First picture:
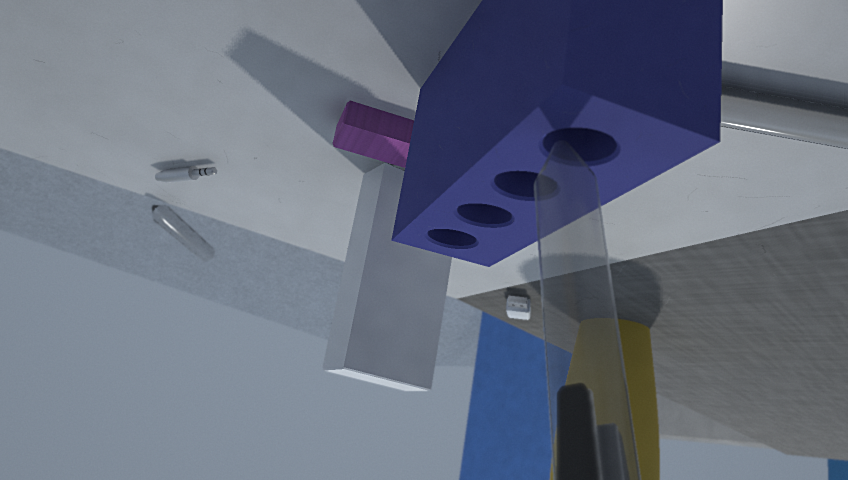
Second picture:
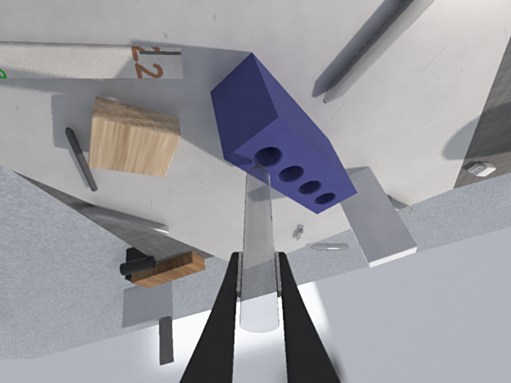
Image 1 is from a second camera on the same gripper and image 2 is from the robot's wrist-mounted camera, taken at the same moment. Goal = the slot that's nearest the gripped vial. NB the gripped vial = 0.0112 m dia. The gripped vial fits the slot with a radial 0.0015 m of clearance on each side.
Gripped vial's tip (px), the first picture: [561, 145]
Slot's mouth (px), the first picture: [578, 148]
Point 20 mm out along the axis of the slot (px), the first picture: [569, 243]
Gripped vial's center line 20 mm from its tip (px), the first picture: [569, 227]
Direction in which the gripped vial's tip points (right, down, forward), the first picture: [0.05, -0.79, 0.61]
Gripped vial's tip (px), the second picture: [257, 165]
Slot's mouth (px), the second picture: [267, 158]
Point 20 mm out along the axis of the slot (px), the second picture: [278, 190]
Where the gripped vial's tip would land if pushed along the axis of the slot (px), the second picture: [256, 161]
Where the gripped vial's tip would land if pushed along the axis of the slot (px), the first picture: [562, 135]
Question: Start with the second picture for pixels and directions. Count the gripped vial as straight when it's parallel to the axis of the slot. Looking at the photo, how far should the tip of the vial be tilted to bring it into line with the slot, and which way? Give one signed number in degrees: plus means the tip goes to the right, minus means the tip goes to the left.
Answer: -9°
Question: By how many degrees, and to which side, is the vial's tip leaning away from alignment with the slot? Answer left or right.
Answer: 9 degrees, right
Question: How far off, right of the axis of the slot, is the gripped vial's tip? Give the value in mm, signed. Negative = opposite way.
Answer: -5.7
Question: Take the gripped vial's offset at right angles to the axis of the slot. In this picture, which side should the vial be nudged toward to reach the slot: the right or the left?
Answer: It should be nudged toward the right.
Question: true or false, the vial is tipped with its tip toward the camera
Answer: false
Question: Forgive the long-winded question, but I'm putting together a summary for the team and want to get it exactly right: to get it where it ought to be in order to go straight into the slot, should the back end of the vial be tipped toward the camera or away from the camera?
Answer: Away
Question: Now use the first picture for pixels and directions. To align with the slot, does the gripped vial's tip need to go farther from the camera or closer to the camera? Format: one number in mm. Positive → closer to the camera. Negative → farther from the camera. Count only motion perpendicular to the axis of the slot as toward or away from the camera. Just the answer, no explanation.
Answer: -4.6
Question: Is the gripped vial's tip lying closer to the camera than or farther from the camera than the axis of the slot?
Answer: Closer
